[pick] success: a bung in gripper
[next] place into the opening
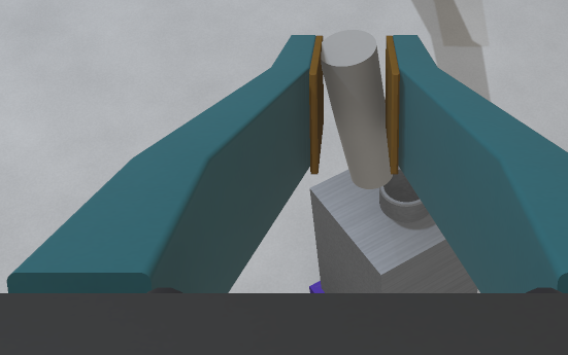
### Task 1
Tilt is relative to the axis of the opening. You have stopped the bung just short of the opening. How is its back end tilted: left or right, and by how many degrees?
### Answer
Left, 6.0°
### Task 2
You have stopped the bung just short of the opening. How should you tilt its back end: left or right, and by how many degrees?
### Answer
Right, 6.0°
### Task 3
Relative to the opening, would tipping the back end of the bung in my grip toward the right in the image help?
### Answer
Yes
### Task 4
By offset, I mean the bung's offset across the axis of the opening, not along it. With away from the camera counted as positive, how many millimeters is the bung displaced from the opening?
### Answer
-14.0 mm
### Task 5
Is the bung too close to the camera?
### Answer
Yes.
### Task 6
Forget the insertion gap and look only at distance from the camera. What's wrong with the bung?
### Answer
Too close to the camera.
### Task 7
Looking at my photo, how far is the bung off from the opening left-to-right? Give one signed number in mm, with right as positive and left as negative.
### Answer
-8.7 mm
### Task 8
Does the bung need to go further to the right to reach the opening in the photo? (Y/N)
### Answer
Y
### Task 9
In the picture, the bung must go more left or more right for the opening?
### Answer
More right
